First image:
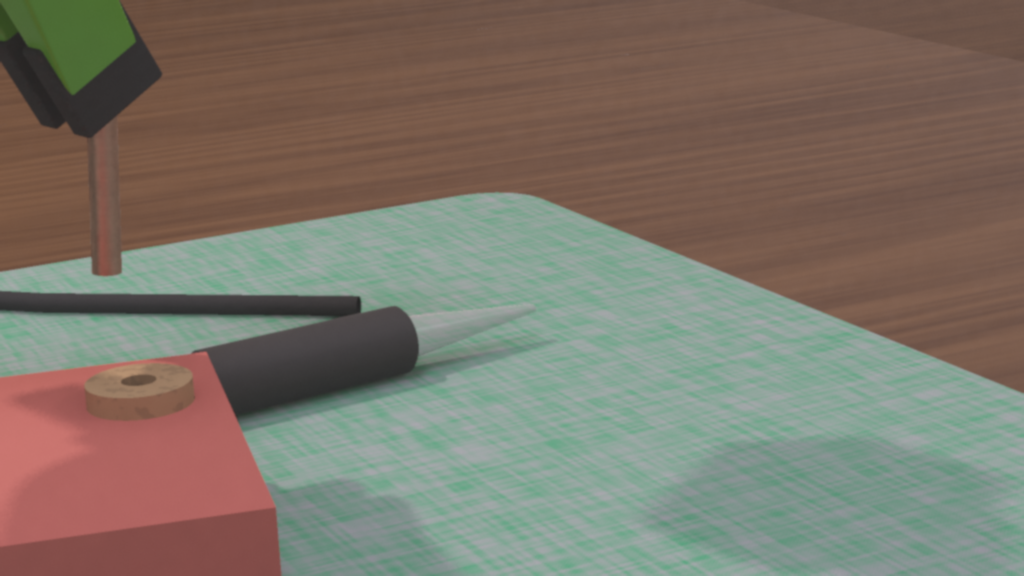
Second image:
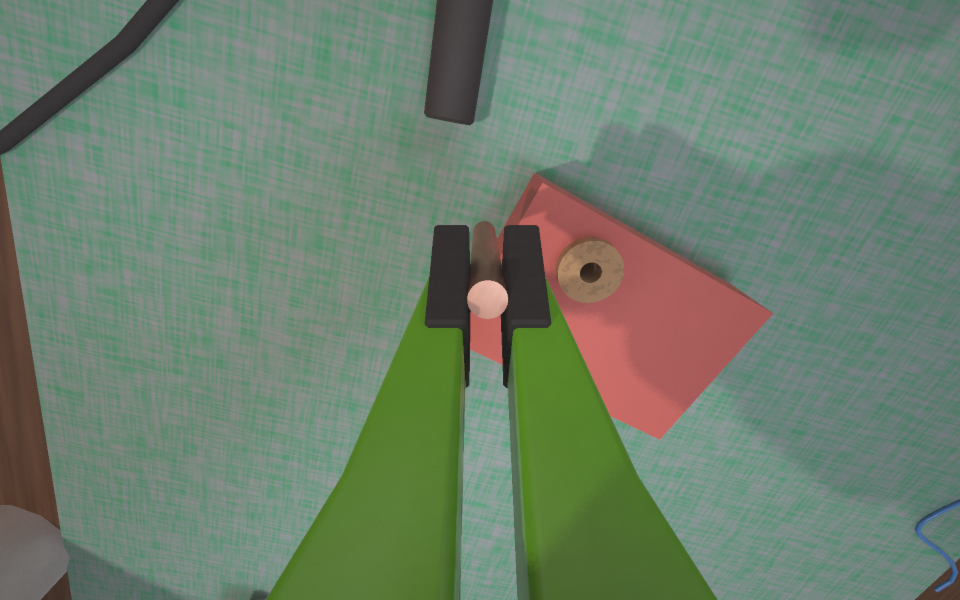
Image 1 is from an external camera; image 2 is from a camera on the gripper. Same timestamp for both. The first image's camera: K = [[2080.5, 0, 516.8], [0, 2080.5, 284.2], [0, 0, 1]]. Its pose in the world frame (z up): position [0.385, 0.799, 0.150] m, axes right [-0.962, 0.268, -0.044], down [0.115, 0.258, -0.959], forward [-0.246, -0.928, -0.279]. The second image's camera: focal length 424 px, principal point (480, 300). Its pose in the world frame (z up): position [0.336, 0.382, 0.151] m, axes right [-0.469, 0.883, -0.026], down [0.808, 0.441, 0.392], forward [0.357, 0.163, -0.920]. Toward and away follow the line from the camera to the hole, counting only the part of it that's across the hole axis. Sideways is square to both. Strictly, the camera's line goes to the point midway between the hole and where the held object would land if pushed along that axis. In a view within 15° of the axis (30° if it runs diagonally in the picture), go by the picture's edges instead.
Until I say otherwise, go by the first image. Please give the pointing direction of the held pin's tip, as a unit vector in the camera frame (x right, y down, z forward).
[-0.02, 0.97, 0.26]
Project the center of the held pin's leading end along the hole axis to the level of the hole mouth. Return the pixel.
(112, 328)
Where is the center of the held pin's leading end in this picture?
(106, 272)
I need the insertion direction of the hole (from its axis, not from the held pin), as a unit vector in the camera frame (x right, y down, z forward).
[0.04, 0.96, 0.28]
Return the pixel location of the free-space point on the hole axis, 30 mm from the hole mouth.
(123, 222)
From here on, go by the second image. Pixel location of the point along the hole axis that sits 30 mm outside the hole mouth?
(618, 315)
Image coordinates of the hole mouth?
(590, 272)
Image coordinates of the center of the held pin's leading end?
(484, 232)
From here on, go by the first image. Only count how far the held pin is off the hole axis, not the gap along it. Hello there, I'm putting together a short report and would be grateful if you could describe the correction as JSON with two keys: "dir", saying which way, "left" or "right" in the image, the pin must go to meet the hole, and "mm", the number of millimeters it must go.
{"dir": "right", "mm": 3.9}
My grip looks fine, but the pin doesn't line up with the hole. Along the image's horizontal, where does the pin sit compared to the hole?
To the left of it.
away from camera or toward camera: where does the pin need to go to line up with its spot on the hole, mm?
toward camera, 35.1 mm
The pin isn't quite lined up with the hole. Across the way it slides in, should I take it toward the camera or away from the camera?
toward
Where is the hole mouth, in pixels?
(138, 380)
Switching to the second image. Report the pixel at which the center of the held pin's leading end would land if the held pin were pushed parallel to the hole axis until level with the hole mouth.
(484, 222)
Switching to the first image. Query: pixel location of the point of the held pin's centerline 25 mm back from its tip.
(102, 148)
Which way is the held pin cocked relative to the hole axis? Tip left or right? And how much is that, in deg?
left, 4°
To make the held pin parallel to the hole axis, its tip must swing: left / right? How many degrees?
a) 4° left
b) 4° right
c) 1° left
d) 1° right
b
